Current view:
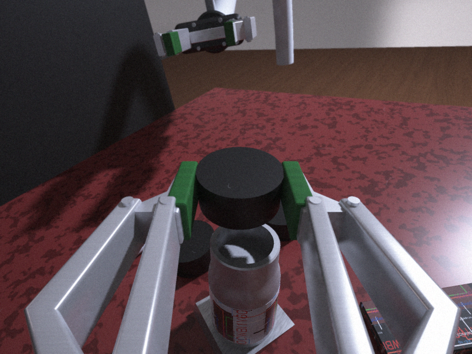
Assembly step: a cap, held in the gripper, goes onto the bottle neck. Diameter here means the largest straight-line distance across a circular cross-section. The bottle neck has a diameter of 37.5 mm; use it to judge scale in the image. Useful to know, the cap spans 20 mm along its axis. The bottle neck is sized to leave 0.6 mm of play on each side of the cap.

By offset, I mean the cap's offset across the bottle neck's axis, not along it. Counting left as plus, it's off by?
3.2 mm
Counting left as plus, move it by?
-3.2 mm
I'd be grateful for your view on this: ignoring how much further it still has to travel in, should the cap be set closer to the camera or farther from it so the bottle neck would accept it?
closer
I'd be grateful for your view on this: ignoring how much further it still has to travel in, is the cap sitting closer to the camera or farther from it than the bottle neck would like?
farther
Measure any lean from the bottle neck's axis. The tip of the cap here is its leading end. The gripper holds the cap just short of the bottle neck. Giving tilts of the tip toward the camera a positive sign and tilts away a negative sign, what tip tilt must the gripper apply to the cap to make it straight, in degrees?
+6°
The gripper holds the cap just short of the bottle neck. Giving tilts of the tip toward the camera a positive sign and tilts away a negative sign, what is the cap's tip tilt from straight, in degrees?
-6°
